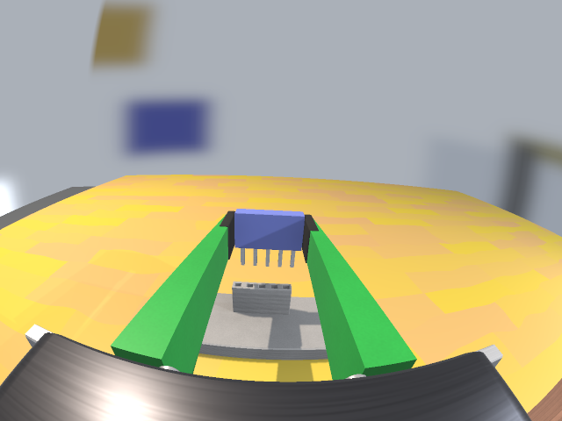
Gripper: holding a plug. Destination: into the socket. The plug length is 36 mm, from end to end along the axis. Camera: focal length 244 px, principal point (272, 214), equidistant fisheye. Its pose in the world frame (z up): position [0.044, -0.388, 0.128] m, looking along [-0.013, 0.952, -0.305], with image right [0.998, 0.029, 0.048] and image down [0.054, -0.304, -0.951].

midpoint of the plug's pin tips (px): (267, 265)
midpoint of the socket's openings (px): (261, 285)
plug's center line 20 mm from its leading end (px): (268, 237)
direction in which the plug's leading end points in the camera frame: [-0.05, 0.95, 0.30]
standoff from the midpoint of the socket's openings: 14 mm
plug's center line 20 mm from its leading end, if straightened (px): (268, 237)
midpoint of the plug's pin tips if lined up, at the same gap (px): (262, 267)
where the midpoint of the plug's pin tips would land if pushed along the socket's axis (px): (266, 283)
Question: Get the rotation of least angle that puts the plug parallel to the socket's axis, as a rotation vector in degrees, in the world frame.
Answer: [0, 0, 0]
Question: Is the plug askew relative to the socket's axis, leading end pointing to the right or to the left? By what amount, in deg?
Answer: 0°
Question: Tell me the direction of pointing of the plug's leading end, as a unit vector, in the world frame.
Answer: [0.00, 0.00, -1.00]
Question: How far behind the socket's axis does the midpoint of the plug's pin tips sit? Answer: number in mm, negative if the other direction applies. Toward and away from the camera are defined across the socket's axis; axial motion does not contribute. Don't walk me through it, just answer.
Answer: 3
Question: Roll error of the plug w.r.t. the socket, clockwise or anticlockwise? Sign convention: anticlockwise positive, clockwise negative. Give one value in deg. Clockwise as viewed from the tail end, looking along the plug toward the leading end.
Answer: 0
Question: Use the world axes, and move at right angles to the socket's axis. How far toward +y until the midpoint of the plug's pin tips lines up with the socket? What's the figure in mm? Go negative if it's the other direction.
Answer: -3
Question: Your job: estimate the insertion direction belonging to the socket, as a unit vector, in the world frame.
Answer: [0.00, 0.00, -1.00]
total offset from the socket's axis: 4 mm
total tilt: 0°
